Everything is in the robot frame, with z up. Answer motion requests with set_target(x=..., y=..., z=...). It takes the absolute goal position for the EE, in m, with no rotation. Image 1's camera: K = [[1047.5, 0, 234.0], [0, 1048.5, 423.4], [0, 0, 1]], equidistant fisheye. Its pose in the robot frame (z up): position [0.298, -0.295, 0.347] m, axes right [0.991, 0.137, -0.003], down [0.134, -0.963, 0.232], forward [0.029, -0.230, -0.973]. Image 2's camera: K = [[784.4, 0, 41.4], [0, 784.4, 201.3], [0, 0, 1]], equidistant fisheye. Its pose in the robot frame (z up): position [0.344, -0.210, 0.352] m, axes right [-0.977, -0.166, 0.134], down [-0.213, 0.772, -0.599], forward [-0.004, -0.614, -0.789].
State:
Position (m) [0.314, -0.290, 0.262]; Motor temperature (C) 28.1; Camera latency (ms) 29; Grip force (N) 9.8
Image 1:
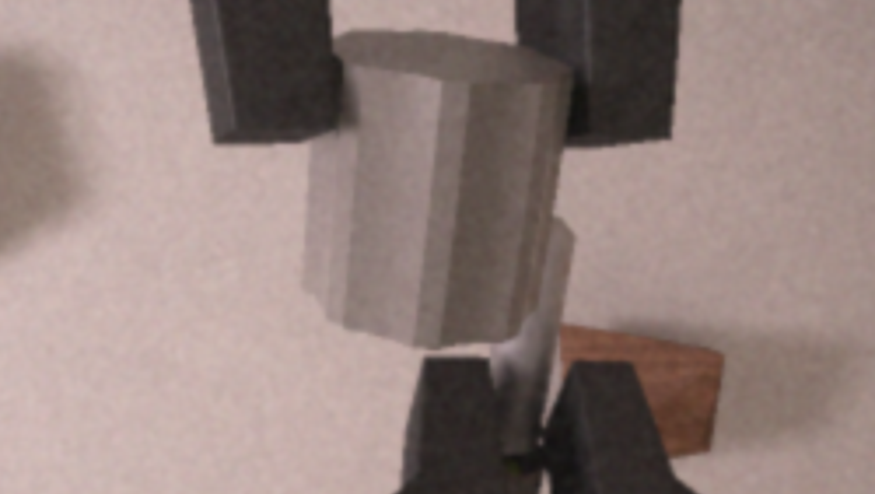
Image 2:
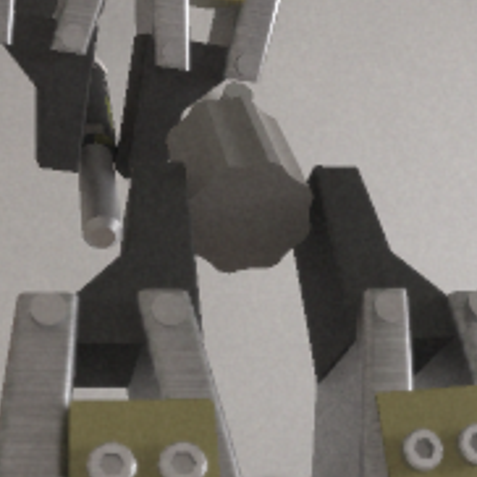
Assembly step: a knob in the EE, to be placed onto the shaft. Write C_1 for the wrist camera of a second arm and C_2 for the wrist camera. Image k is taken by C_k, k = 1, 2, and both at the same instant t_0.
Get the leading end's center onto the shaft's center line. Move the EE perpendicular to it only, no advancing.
set_target(x=0.330, y=-0.281, z=0.241)
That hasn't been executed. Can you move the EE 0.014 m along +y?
set_target(x=0.314, y=-0.276, z=0.262)
